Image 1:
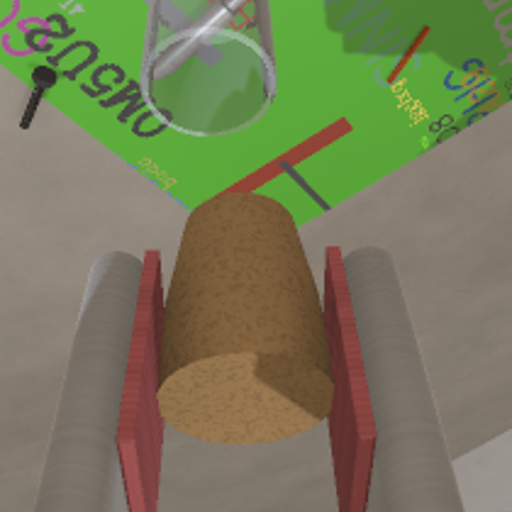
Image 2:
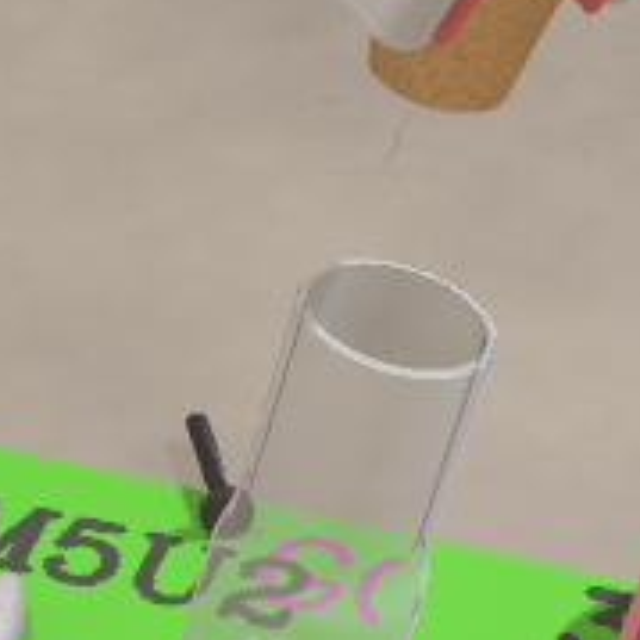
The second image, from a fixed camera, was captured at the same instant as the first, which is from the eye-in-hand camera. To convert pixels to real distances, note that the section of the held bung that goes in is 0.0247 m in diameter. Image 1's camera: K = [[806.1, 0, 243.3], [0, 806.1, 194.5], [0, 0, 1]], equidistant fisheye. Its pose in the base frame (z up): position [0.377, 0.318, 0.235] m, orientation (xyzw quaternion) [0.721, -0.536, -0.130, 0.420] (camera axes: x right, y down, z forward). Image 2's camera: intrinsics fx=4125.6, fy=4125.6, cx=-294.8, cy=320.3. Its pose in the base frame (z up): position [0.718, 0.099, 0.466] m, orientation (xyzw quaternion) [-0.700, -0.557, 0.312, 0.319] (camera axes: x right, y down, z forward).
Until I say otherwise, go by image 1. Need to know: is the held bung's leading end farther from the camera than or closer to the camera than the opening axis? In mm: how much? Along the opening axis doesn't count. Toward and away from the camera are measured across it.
1.7 mm farther

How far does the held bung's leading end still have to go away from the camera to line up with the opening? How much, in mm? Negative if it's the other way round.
-1.7

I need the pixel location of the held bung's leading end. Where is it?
(240, 231)

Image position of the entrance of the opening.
(208, 85)

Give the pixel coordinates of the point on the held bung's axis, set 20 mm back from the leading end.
(243, 325)

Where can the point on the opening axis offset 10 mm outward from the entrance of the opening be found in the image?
(208, 116)

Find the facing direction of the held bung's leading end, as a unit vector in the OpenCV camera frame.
[-0.03, -0.70, 0.71]

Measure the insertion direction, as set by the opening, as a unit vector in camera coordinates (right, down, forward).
[-0.03, -0.70, 0.71]

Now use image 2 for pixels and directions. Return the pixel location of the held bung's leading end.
(437, 74)

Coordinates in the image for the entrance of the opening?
(397, 316)

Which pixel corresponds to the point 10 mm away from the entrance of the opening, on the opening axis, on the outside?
(417, 256)

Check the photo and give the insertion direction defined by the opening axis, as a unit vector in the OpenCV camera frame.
[-0.17, 0.81, 0.56]

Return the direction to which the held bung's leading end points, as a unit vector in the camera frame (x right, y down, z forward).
[-0.17, 0.81, 0.56]

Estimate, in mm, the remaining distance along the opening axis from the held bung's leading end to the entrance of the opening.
39.6 mm

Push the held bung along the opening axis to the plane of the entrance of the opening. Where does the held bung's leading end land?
(361, 317)

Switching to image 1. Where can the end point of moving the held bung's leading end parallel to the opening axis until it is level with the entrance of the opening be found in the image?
(234, 91)
